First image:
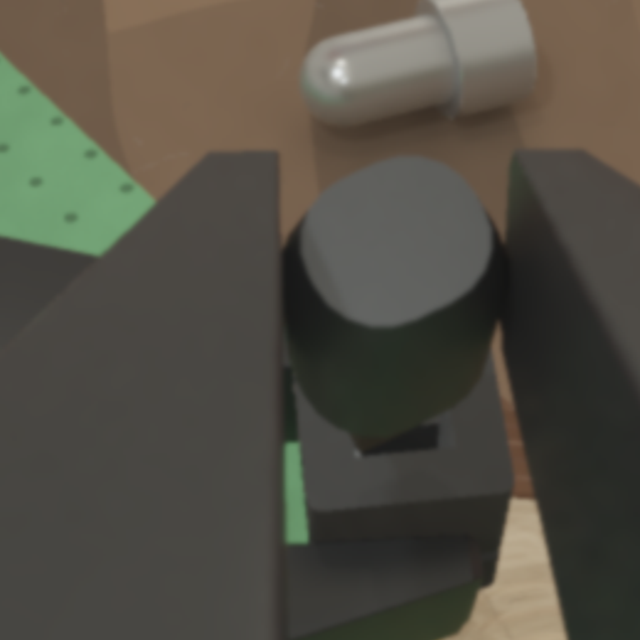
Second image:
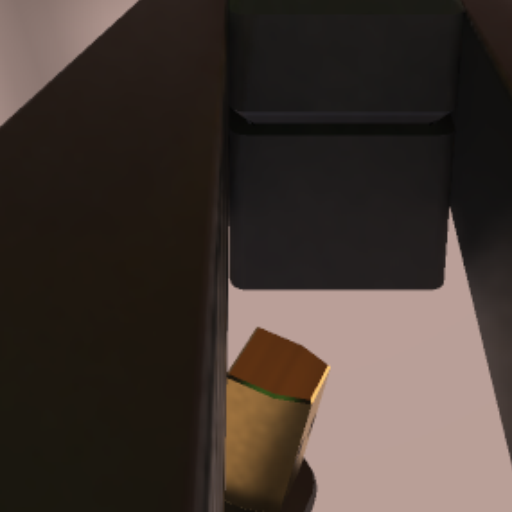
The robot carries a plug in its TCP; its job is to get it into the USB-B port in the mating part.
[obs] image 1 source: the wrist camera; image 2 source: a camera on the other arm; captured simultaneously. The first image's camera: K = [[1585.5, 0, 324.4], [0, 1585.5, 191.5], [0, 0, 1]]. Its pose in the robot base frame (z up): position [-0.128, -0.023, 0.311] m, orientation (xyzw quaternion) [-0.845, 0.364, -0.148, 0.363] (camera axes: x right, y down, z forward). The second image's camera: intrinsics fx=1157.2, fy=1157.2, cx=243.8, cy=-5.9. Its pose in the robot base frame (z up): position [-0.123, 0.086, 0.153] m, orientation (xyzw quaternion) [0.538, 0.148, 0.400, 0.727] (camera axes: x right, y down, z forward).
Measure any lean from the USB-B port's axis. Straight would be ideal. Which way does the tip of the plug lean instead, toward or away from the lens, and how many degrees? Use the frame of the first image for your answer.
Away from the lens, 13°
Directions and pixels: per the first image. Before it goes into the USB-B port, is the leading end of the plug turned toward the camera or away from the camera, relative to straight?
away
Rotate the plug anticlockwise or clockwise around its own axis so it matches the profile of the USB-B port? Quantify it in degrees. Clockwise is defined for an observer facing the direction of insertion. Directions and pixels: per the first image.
clockwise, 20°
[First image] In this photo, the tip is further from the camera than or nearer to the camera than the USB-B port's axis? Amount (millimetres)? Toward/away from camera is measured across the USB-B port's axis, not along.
nearer, 4.1 mm
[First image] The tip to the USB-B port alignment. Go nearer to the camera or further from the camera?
further
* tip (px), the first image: [385, 387]
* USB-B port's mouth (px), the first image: [399, 410]
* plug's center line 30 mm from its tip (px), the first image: [394, 262]
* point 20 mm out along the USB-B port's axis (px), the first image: [405, 288]
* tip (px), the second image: [281, 365]
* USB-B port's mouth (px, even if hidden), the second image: [330, 228]
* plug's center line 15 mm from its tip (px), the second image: [241, 503]
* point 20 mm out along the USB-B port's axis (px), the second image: [324, 424]
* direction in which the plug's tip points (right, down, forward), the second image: [0.22, -0.92, -0.33]
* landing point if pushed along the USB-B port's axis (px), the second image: [283, 240]
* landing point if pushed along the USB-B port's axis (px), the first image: [383, 455]
